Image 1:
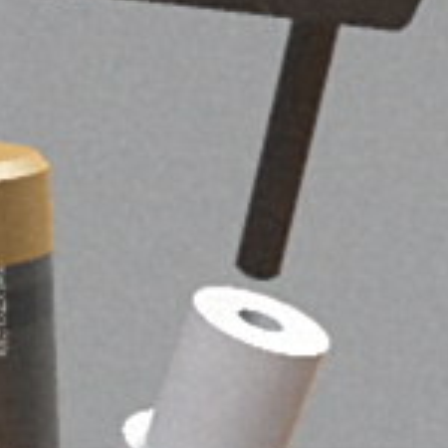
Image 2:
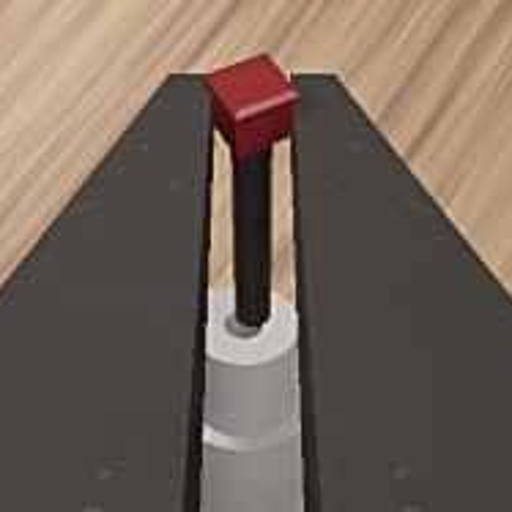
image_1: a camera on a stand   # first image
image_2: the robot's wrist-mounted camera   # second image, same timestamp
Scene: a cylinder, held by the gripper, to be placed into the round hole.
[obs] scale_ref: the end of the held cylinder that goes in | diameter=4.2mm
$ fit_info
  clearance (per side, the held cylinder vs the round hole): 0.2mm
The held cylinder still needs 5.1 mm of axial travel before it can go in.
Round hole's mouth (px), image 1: [261, 320]
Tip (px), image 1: [256, 272]
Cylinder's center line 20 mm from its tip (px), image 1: [306, 63]
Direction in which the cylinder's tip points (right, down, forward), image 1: [-0.22, 0.85, 0.48]
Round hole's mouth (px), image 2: [244, 324]
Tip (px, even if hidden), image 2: [252, 314]
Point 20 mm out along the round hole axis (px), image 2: [243, 201]
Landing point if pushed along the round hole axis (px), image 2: [252, 343]
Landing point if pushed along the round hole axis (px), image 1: [237, 322]

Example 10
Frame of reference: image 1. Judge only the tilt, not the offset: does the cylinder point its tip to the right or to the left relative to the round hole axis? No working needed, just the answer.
Right

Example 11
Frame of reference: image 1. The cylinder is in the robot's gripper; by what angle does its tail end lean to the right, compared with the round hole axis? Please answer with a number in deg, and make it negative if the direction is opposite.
-6

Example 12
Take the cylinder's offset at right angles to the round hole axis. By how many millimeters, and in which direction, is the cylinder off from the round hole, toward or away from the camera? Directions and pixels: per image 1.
2.7 mm toward the camera

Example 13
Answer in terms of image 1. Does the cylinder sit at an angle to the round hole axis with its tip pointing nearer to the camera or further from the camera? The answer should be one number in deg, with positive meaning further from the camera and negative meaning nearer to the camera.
5

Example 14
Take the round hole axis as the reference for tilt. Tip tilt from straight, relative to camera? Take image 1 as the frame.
5° away from the camera.

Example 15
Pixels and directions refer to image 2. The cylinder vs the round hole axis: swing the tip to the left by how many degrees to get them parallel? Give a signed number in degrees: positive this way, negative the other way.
0

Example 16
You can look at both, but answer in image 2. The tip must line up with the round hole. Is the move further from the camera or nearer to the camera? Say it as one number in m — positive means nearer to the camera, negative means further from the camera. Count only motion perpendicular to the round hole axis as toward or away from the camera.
-0.0032

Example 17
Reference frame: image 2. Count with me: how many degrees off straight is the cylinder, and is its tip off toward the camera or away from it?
8 degrees, away from the camera.

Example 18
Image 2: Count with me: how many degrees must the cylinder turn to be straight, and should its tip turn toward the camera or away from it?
8 degrees, toward the camera.
